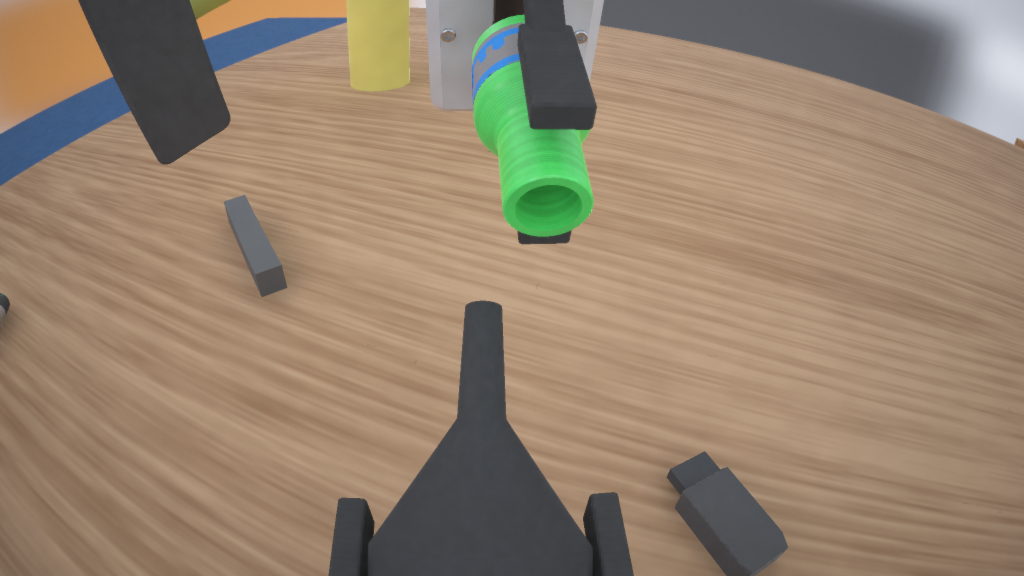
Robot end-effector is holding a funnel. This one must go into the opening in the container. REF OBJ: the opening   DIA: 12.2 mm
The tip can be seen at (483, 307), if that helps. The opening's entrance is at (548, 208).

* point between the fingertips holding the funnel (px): (478, 510)
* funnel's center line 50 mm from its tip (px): (480, 543)
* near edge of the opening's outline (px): (548, 185)
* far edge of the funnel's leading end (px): (485, 313)
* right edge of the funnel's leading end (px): (502, 307)
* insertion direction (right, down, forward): [-0.07, -0.83, 0.56]
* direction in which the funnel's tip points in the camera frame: [0.00, -0.92, 0.39]
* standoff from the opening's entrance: 2.2 mm
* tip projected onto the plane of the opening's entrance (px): (483, 298)
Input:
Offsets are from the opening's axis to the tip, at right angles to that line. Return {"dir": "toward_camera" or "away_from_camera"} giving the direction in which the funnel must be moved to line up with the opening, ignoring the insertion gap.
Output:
{"dir": "toward_camera"}
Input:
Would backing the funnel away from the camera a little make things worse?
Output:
Yes
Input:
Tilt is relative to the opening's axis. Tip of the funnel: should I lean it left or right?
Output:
Left.
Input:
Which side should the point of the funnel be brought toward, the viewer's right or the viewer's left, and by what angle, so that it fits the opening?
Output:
The viewer's left, 5°
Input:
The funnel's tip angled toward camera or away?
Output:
toward
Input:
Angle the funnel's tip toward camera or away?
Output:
away
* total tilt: 11°
